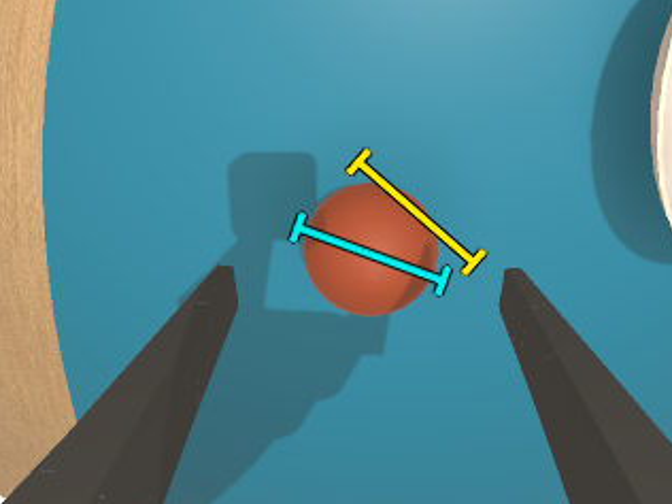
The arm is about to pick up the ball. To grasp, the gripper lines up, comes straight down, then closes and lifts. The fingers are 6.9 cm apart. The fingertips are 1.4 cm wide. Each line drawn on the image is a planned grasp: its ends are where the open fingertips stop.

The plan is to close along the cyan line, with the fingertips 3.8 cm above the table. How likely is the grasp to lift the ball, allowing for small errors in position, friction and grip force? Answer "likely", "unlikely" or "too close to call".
likely
